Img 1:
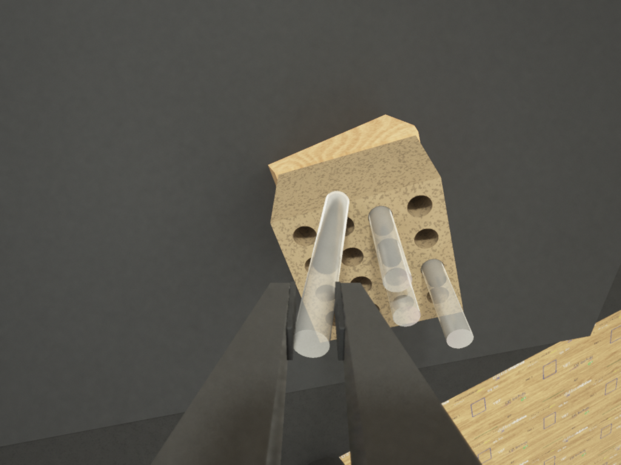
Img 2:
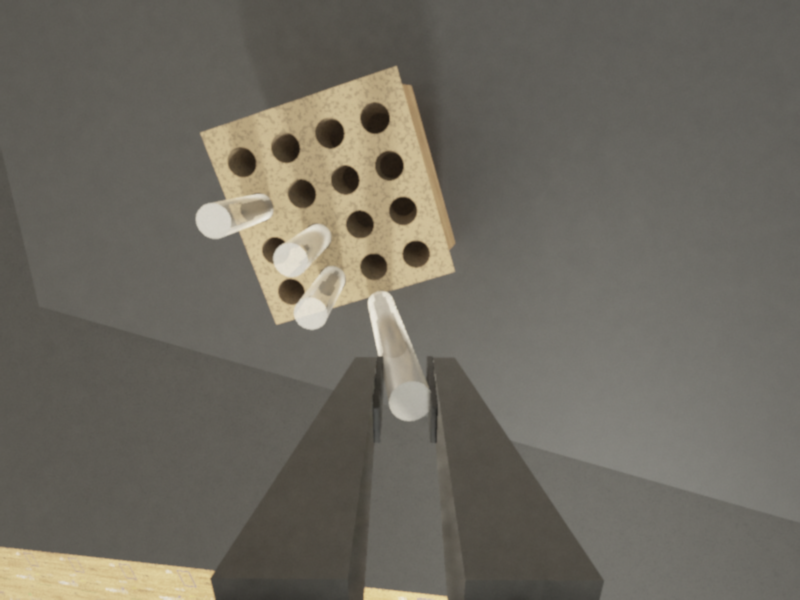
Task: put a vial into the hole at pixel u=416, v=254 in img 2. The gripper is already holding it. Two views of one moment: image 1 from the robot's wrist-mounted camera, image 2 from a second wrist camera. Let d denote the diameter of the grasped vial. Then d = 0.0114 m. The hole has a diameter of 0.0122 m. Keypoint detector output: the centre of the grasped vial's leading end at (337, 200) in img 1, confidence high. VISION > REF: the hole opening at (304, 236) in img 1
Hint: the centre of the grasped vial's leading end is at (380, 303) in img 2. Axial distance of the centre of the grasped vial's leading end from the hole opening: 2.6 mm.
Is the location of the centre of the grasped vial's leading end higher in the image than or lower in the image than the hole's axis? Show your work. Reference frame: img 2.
Leading end at (380, 303), hole at (416, 254)
Gap along the axis ≈ 2.6 mm
Pushed straight in, it lands at (380, 301)
Its miss has a component of 47.3 px toward the bottom of the picture
Scale that way ≈ 2.21 px/mm
Offset = 47.3 / 2.21 = 21.4 mm
=> lower
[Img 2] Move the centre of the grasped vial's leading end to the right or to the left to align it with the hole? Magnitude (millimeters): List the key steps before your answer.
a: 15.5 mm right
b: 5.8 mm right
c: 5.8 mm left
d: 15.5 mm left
Leading end at (380, 303), hole at (416, 254)
Gap along the axis ≈ 2.6 mm
Pushed straight in, it lands at (380, 301)
Its miss has a component of 35.2 px to the left
Scale that way ≈ 2.27 px/mm
Offset = 35.2 / 2.27 = 15.5 mm
=> a
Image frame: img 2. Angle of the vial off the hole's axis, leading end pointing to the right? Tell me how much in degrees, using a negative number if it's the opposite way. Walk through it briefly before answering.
Leading end at (380, 303)
50 mm back along its center line: (393, 343)
If it were straight, that would be at (373, 343)
The difference has a component of 19.4 px to the right
At about 2.92 px/mm, that's 19.4 / 2.92 = 6.6 mm
Its tail end leans asin(6.6 / 50) = 8° that way, so its leading end points to the left
=> -8
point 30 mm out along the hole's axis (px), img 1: (303, 272)
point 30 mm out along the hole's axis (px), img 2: (417, 268)
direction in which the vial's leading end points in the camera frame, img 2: [-0.12, -0.27, 0.95]
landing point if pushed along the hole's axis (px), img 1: (337, 198)
